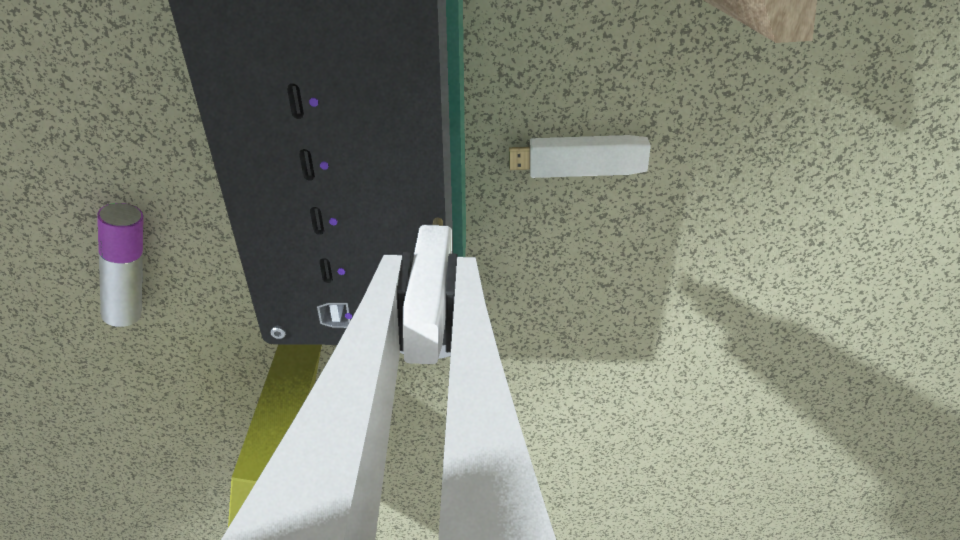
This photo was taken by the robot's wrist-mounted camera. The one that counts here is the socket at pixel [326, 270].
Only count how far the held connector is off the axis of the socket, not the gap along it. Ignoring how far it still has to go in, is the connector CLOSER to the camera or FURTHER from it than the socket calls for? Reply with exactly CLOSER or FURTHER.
CLOSER
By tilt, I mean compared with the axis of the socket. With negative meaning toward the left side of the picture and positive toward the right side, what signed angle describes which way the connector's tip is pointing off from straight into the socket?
+2°
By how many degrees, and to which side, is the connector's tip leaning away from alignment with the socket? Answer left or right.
2 degrees, right
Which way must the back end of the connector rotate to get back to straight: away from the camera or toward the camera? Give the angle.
Away from the camera, 6°
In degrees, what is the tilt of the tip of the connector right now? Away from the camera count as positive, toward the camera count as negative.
+6°
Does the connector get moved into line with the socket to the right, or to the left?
left
